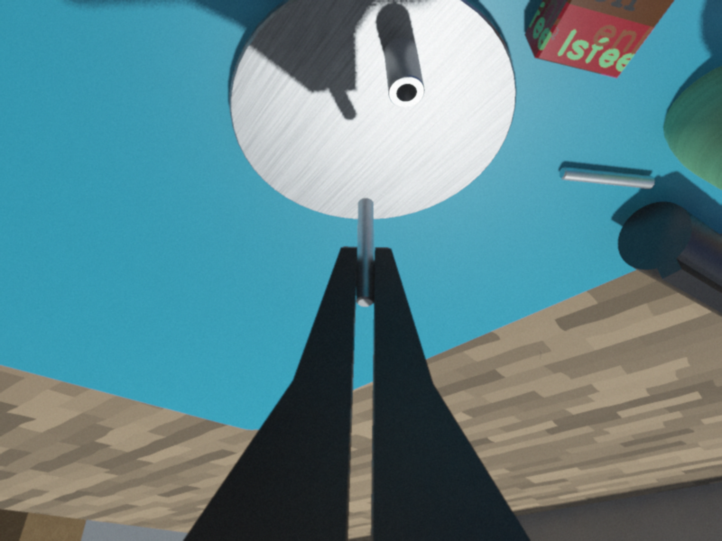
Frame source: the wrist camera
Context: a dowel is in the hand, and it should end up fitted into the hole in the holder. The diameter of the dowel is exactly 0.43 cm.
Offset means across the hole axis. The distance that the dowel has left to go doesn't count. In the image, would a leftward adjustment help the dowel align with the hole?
No

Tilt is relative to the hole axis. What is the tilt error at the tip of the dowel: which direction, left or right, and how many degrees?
Right, 3°

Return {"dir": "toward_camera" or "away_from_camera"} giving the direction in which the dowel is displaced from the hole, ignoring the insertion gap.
{"dir": "away_from_camera"}
